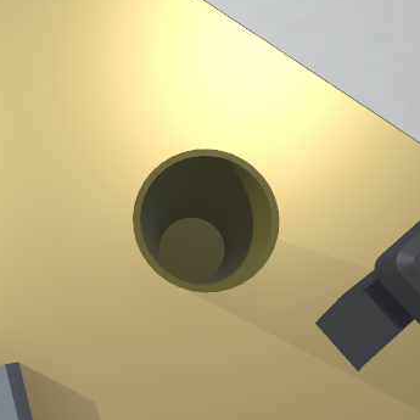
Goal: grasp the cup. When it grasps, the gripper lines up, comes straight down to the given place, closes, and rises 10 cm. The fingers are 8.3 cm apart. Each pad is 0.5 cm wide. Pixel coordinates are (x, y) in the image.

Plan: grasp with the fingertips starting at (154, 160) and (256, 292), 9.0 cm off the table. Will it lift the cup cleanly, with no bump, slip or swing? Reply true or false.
true
